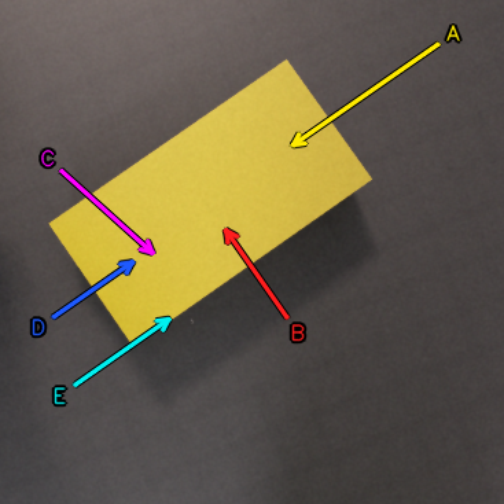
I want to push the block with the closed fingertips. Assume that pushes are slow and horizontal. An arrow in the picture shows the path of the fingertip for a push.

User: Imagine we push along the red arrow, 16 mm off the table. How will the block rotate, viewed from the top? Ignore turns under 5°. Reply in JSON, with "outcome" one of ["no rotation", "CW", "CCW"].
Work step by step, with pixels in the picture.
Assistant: The push goes from (286, 317) to (226, 230).
In the picture, it goes mostly up.
The center of mass is at (211, 206).
The push's line passes through the center of mass.
Pushing up, through the center of mass, slides it with almost no turn.
Answer: {"outcome": "no rotation"}
